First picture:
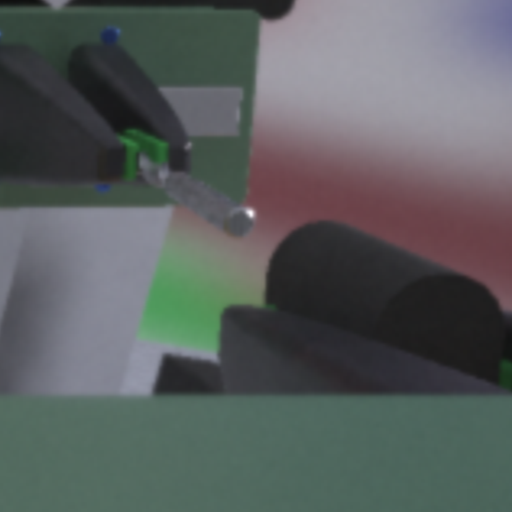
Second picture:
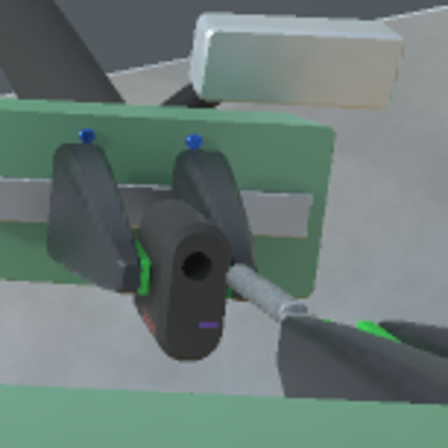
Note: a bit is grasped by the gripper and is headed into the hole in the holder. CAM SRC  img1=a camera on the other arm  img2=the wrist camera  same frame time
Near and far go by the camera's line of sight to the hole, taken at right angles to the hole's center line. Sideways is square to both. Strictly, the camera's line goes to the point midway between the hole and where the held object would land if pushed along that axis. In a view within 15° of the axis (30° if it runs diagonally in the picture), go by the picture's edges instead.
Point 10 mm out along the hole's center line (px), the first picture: (285, 268)

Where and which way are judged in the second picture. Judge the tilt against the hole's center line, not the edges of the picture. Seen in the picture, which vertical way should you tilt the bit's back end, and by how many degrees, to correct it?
Down, 2°
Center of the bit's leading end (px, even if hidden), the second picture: (238, 276)

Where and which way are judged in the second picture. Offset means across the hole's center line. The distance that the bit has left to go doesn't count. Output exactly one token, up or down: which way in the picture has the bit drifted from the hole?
up

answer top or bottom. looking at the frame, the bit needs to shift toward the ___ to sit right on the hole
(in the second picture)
bottom

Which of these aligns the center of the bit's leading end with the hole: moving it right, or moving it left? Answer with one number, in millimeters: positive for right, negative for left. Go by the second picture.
-2

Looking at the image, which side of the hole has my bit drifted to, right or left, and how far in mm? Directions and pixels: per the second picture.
Right, 2 mm
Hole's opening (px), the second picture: (197, 266)
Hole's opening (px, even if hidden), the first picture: (315, 285)
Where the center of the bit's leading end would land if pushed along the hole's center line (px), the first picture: (304, 258)
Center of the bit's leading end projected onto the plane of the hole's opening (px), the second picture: (208, 249)
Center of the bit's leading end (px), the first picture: (240, 223)
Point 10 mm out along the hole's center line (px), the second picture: (208, 278)

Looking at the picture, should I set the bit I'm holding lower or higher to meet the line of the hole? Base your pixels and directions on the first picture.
lower

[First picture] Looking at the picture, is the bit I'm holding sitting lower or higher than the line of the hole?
higher
